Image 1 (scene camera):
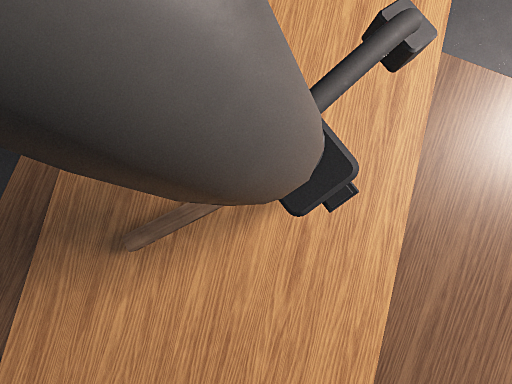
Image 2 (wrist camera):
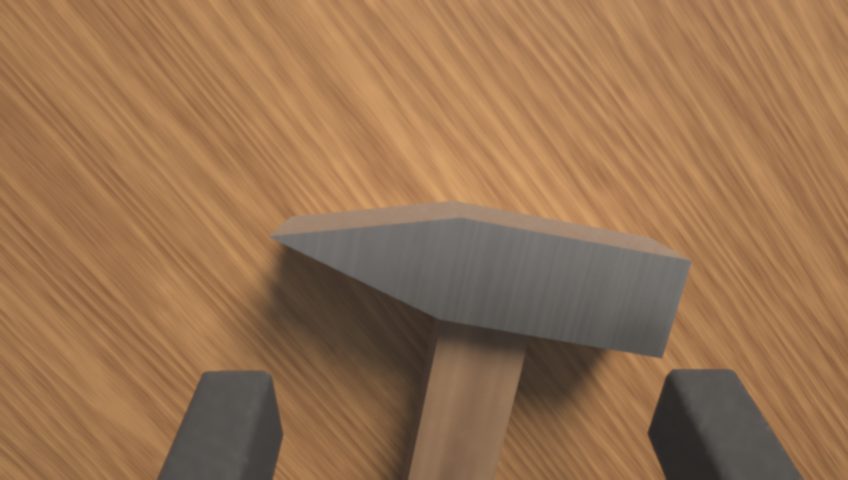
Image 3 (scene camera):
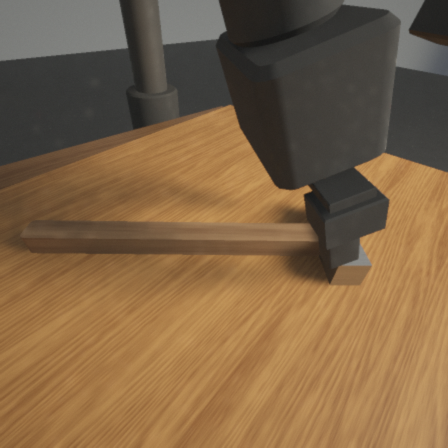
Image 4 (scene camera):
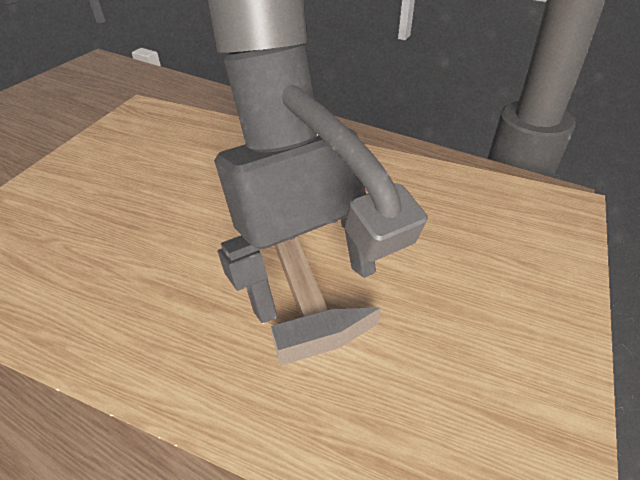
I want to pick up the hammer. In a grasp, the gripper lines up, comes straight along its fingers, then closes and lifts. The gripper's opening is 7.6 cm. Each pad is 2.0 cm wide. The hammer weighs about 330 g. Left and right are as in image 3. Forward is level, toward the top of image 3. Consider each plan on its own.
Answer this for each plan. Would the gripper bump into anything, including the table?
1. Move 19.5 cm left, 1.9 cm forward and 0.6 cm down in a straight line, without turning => No
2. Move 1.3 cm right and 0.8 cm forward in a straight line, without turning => No
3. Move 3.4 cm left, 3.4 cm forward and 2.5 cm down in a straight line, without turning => Yes
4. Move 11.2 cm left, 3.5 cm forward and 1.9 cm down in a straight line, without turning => Yes
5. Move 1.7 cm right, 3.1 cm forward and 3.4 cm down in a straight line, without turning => Yes
